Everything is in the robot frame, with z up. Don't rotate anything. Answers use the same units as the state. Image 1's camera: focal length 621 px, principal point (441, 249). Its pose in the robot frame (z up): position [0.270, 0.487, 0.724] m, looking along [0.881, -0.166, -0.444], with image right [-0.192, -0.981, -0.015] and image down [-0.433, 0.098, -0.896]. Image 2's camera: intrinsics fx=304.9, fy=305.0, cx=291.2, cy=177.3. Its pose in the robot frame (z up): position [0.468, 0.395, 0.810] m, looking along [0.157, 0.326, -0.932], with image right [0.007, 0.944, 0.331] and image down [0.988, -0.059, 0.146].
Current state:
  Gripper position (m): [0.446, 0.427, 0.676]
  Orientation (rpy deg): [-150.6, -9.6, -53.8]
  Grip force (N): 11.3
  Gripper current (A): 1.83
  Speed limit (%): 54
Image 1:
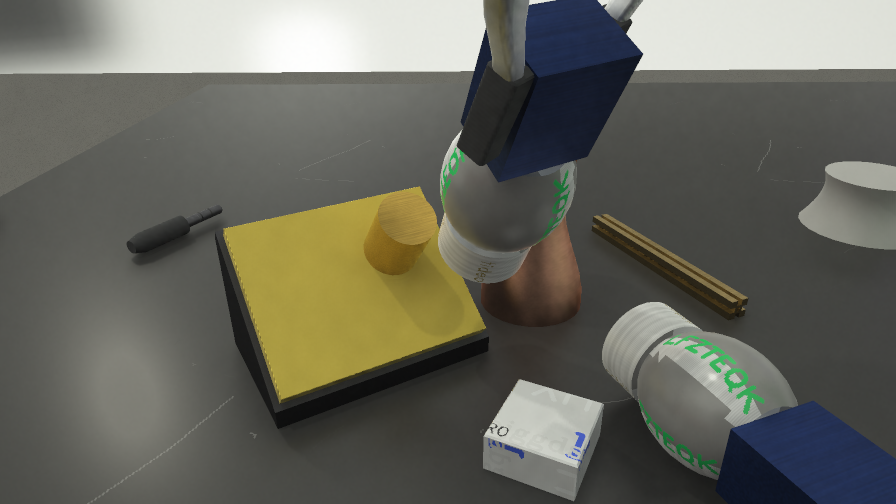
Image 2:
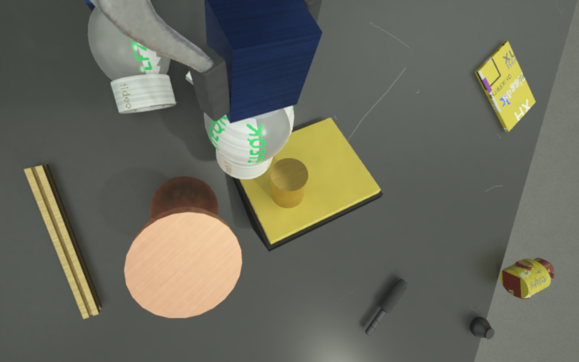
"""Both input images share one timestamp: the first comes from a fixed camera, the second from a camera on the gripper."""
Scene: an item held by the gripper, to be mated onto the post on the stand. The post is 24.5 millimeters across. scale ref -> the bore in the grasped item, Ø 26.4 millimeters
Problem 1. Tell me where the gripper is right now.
[0.446, 0.427, 0.676]
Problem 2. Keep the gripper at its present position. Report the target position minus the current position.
[0.000, 0.000, 0.000]
